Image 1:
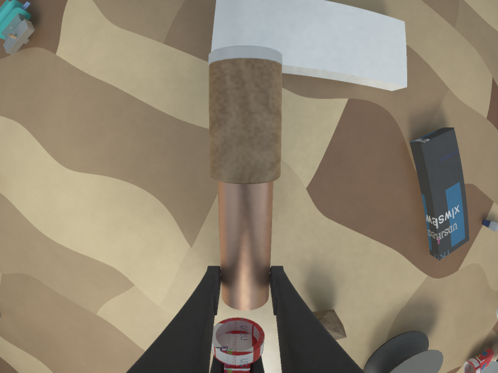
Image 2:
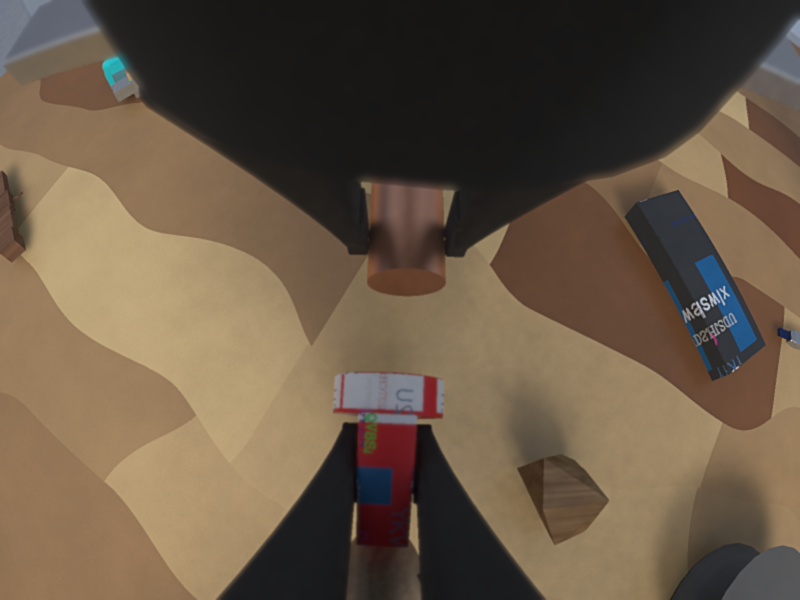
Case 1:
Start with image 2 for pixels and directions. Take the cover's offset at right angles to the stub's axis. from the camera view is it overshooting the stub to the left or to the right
to the left
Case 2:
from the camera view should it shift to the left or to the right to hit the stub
to the right
